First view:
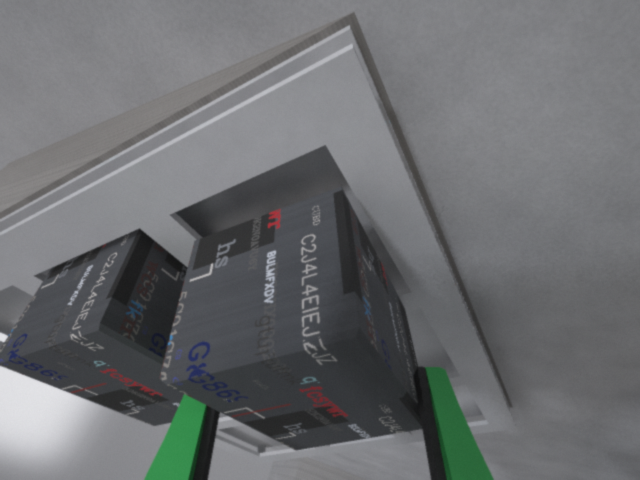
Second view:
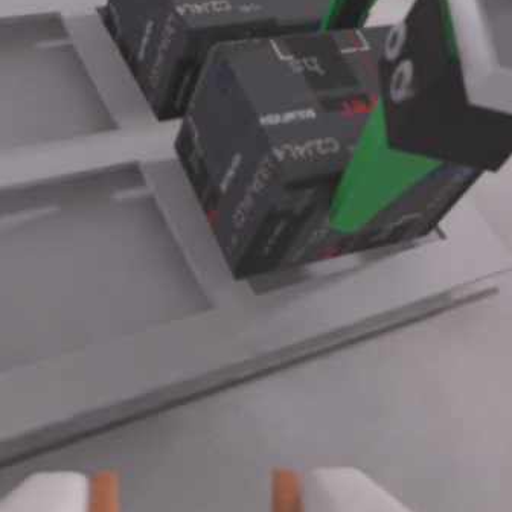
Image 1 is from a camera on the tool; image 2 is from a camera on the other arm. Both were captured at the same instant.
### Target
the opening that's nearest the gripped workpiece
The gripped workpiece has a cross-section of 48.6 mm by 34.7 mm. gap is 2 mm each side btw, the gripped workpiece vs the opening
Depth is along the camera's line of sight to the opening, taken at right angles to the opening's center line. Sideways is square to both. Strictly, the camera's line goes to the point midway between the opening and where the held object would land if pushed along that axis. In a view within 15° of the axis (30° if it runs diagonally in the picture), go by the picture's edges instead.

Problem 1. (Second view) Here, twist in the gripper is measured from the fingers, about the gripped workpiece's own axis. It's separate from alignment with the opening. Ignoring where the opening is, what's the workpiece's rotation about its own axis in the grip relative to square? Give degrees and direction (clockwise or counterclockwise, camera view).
26° counterclockwise

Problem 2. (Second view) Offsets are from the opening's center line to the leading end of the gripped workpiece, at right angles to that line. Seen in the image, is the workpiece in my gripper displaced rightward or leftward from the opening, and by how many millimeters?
Leftward, 2.8 mm

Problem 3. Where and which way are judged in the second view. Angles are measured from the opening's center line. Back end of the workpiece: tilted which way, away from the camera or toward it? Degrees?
Toward the camera, 2°

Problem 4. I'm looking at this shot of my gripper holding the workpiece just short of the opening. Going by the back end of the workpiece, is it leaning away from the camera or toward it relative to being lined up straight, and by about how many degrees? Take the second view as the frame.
Toward the camera, 2°

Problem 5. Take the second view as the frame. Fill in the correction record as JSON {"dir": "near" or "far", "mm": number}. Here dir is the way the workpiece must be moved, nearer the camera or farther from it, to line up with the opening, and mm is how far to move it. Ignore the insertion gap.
{"dir": "far", "mm": 3.8}

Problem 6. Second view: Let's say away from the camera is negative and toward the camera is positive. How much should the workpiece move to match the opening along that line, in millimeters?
-3.8 mm

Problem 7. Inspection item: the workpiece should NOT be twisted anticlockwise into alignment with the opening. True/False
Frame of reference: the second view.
False

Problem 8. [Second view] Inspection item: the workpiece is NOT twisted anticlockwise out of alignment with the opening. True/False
True
